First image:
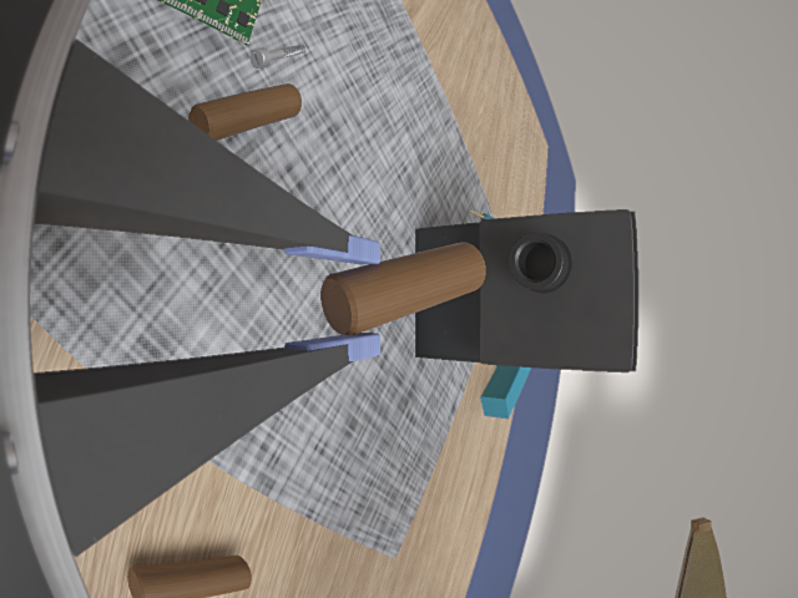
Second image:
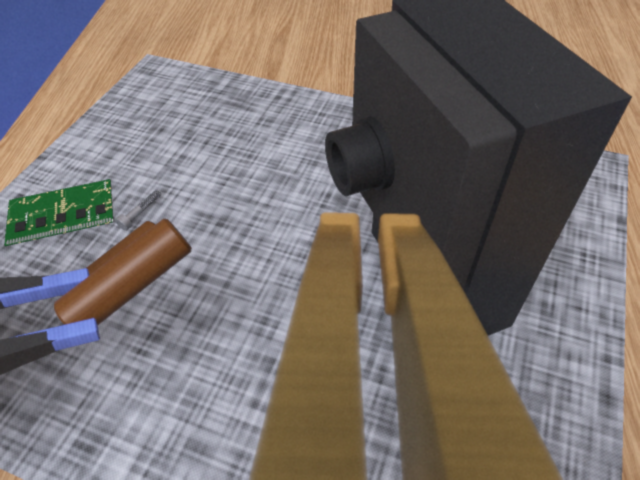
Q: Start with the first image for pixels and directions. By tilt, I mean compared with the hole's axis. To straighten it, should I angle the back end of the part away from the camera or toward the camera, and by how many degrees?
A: Toward the camera, 12 degrees

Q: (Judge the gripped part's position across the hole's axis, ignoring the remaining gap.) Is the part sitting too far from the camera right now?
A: Yes

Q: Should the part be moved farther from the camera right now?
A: No

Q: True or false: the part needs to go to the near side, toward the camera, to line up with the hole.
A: True

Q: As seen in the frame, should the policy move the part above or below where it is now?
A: Above

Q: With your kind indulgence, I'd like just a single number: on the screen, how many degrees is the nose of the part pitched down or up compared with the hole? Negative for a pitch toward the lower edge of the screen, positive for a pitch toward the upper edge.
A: +18°

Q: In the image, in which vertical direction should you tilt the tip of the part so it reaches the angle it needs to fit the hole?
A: Down

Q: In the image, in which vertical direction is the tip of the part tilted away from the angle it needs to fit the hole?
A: Up
